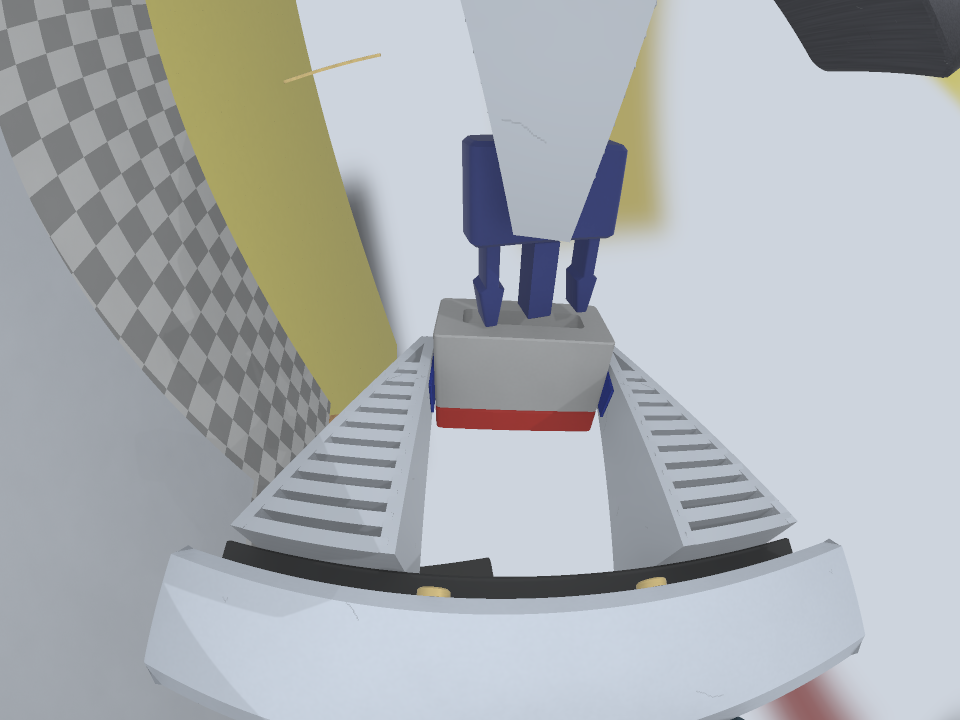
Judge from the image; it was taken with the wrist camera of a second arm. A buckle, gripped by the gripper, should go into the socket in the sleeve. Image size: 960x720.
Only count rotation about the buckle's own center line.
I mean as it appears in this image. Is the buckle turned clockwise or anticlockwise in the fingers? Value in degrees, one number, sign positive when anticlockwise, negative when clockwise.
28
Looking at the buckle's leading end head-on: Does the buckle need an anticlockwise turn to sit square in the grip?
Yes
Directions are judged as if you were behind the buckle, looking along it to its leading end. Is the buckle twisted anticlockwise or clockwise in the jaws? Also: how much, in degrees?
Anticlockwise, 28°
